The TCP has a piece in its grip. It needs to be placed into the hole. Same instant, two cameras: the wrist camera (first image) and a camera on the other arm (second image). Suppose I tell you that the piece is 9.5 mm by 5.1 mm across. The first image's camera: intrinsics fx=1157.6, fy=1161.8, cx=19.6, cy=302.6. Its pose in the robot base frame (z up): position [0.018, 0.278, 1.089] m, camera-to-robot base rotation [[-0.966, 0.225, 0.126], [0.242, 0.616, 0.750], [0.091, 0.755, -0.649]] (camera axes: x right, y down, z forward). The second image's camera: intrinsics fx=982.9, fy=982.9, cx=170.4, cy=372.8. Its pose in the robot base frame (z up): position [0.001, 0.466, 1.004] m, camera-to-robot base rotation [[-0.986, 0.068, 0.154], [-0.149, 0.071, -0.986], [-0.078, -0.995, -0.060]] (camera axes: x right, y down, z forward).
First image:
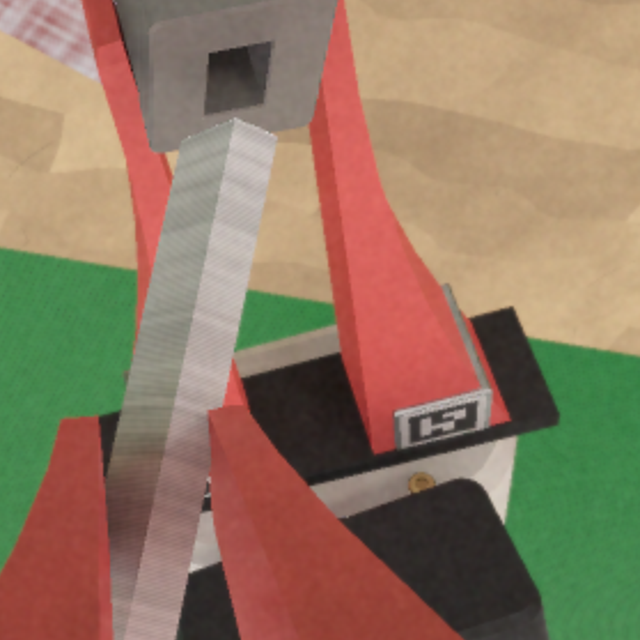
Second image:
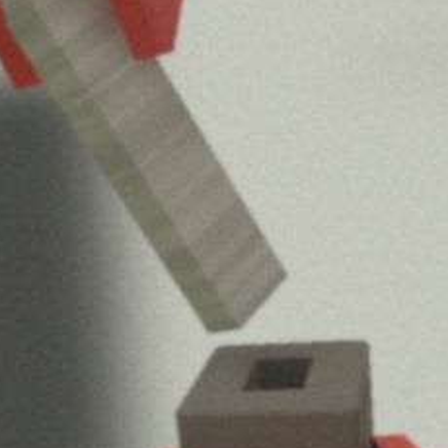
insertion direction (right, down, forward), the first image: [-0.15, -0.89, 0.44]
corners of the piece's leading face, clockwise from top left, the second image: (256, 283), (289, 276), (241, 330), (209, 335)
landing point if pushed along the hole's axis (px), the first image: (212, 78)

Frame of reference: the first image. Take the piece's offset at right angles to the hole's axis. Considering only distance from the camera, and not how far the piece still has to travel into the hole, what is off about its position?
It is too close to the camera

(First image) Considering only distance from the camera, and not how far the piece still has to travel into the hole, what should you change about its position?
Move it farther from the camera
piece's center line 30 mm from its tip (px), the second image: (94, 59)

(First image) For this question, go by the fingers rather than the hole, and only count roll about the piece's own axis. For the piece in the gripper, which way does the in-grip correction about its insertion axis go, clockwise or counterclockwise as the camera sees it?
counterclockwise

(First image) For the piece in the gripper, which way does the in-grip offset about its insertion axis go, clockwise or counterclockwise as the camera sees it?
clockwise
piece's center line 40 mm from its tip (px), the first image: (143, 535)
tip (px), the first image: (228, 137)
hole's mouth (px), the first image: (237, 81)

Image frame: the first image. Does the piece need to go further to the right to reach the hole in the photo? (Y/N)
Y

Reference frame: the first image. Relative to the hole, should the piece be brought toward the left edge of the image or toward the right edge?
It should be brought toward the right edge.
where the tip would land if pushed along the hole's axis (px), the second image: (255, 369)

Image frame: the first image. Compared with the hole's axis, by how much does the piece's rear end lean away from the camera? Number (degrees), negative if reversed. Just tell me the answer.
7

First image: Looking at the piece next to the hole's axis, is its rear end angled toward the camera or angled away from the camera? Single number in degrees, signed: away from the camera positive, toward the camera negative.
7

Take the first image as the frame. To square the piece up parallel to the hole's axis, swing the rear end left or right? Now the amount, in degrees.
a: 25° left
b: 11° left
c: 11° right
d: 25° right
d

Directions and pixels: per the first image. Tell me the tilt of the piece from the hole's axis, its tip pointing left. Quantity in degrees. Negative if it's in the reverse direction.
-25
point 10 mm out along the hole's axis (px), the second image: (270, 282)
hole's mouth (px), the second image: (278, 372)

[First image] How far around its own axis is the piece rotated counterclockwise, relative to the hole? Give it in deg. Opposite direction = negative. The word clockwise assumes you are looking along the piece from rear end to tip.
-32

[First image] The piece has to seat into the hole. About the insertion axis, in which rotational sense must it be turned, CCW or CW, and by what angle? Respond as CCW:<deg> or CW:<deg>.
CCW:32
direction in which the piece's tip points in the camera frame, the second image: [0.53, 0.77, 0.35]
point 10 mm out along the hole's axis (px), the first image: (261, 161)
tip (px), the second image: (249, 305)

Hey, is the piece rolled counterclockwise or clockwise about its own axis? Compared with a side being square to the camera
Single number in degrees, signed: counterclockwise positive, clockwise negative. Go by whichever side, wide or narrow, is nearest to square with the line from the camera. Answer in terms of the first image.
-31
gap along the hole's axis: 7.3 mm
